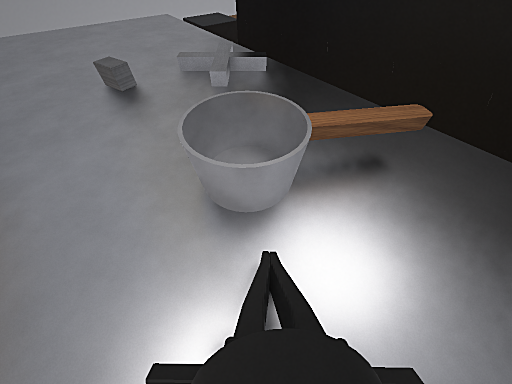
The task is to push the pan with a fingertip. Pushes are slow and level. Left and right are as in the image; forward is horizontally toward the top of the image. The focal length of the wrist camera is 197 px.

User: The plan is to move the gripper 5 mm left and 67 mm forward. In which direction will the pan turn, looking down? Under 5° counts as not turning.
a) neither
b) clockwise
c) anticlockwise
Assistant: a
